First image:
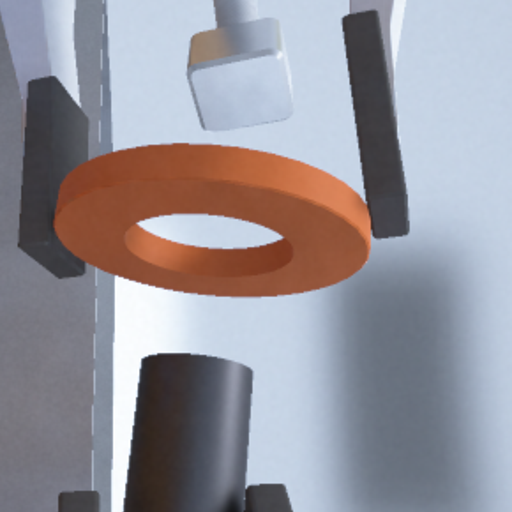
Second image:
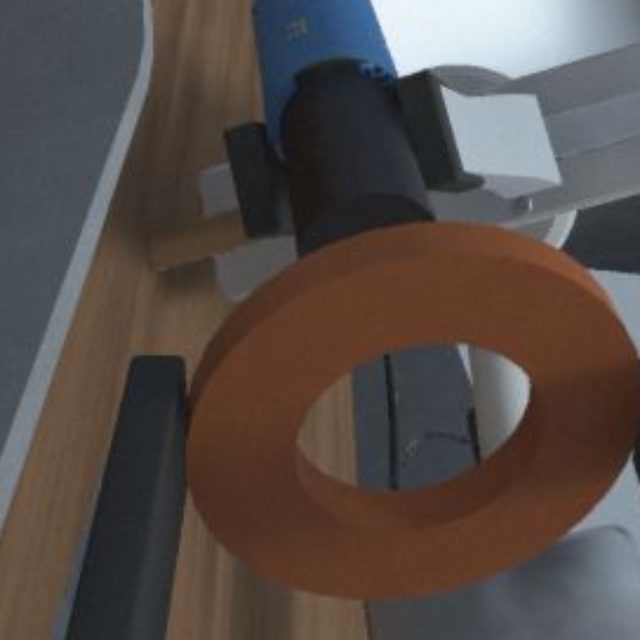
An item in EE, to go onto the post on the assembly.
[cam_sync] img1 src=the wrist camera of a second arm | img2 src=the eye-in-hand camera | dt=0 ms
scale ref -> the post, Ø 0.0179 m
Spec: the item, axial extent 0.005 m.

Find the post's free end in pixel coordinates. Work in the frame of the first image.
(196, 367)

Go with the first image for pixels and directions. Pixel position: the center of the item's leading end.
(207, 248)

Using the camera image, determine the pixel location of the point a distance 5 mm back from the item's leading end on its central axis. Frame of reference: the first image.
(210, 219)

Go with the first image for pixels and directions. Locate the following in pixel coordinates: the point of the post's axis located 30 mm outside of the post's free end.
(212, 196)

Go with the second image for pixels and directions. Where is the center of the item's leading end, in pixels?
(412, 403)

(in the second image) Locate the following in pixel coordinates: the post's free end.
(371, 253)

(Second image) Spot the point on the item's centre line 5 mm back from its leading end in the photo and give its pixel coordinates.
(421, 439)

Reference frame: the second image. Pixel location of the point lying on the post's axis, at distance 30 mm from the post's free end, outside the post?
(419, 451)

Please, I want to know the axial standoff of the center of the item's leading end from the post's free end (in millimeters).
17.5

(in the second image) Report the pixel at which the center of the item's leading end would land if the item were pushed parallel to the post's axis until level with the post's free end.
(385, 296)

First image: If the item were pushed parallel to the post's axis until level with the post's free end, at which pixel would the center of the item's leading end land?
(197, 356)

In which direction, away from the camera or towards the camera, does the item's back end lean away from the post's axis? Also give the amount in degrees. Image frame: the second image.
0°

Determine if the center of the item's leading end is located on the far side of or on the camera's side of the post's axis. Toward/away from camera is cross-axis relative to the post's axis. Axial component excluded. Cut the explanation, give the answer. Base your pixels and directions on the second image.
Far side

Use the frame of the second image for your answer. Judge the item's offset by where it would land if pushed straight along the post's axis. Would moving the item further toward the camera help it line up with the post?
Yes
